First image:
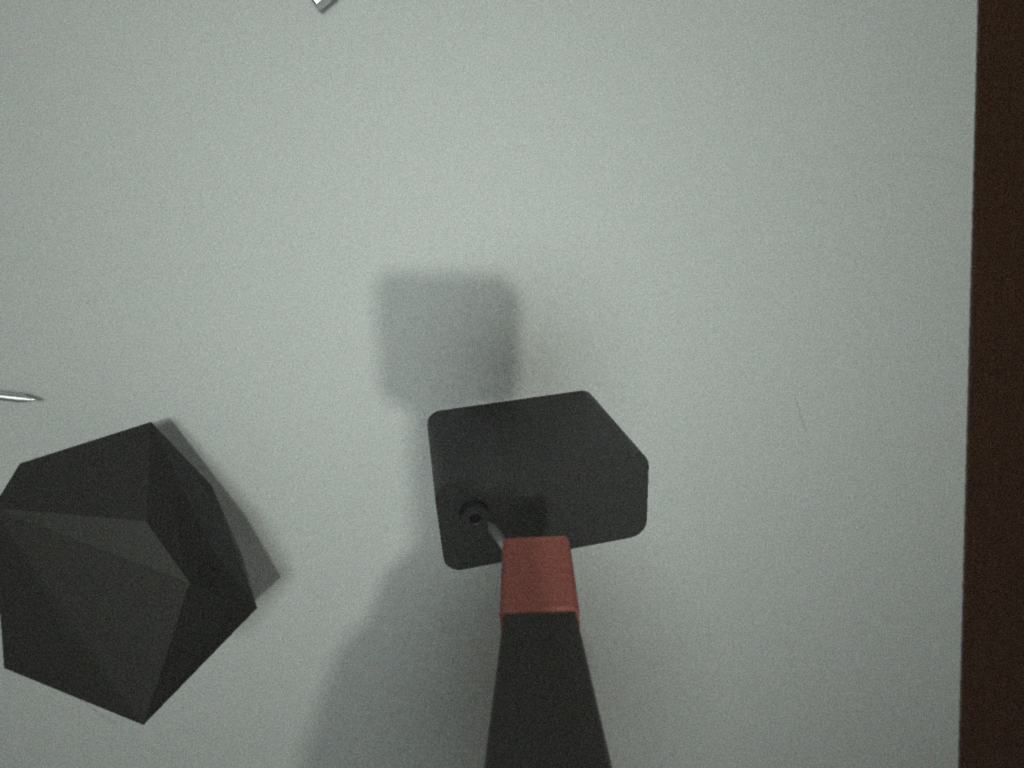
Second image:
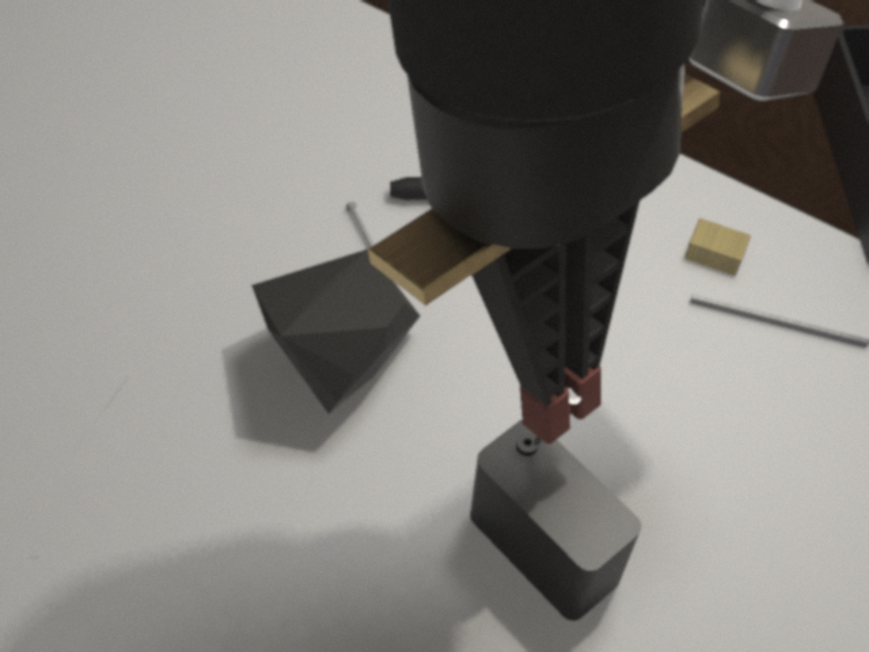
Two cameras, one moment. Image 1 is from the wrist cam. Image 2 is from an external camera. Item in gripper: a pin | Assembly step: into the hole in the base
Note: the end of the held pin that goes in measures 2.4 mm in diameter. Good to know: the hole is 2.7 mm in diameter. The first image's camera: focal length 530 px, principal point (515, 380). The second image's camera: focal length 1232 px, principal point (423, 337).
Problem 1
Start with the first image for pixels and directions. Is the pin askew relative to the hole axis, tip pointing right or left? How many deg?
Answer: 12° left
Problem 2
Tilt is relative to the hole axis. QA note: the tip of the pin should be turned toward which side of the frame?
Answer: Right
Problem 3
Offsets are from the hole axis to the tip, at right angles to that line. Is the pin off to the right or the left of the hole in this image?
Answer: The right
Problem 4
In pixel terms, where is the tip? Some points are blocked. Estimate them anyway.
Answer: (487, 521)
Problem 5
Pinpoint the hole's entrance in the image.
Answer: (475, 519)
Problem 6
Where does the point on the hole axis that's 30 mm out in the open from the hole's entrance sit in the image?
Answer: (495, 609)
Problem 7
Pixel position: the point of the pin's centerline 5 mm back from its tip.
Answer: (495, 531)
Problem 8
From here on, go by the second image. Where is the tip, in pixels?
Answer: (533, 445)
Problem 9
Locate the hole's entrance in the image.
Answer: (527, 442)
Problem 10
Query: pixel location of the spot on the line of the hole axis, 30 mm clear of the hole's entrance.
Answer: (536, 395)
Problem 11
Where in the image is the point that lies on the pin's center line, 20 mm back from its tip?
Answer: (552, 422)
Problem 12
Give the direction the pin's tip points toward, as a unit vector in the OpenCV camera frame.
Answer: [-0.22, 0.46, 0.86]
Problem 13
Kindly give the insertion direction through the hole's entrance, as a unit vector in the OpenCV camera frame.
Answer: [-0.03, 0.56, 0.83]
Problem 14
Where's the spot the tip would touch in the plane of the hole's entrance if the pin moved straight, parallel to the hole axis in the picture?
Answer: (533, 448)
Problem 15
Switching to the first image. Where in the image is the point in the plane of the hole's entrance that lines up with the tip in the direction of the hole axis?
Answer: (486, 517)
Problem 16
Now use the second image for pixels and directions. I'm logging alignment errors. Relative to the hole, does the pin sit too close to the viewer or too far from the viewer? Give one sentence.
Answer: It sits too close to the viewer.
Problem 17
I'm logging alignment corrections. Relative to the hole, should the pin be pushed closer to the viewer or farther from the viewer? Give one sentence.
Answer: It should be pushed farther from the viewer.
